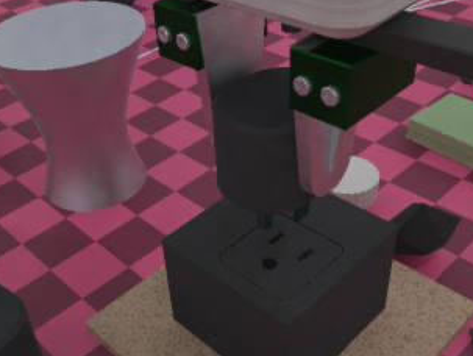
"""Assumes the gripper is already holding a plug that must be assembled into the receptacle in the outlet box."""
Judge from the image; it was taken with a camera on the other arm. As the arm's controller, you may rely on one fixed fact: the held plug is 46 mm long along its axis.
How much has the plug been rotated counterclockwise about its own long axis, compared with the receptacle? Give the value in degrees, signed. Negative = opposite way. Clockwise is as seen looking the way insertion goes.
0

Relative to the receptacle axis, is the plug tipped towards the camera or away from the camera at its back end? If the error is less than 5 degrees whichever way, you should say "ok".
ok

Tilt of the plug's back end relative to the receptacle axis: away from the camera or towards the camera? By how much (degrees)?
0 degrees

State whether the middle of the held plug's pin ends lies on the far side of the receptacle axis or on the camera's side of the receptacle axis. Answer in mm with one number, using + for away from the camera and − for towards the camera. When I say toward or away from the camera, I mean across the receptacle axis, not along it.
3.3

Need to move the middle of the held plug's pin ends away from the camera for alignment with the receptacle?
No

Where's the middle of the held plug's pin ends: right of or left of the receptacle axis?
Left

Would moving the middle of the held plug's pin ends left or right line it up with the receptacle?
Right
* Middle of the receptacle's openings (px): (280, 253)
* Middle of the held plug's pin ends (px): (276, 217)
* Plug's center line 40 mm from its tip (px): (276, 113)
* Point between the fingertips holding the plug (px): (277, 165)
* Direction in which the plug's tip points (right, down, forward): [0.08, 0.79, 0.60]

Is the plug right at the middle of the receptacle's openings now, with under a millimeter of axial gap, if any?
No
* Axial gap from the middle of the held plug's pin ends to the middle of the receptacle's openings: 13.4 mm
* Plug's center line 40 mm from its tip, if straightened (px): (276, 113)
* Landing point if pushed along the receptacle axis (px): (276, 246)
